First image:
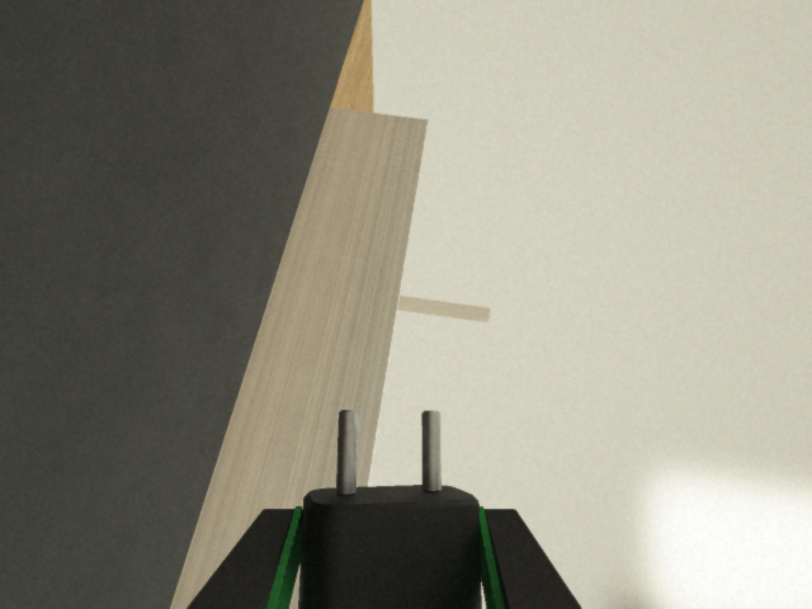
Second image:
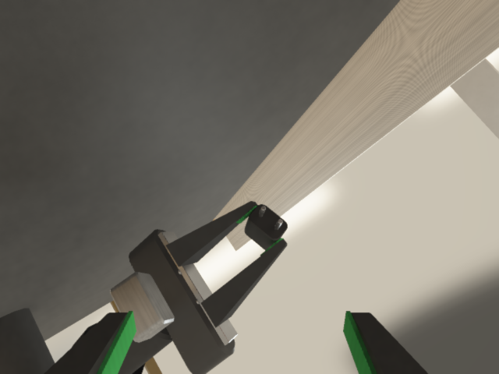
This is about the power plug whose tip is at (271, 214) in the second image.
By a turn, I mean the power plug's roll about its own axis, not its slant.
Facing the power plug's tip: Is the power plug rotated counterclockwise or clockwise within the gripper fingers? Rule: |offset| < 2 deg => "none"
counterclockwise
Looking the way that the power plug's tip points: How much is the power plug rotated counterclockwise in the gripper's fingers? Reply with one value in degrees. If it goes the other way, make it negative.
-15
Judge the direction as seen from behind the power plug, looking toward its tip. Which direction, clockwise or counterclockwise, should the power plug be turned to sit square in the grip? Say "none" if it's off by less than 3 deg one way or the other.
counterclockwise
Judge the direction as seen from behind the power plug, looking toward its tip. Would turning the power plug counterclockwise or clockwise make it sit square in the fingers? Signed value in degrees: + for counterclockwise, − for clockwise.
+15
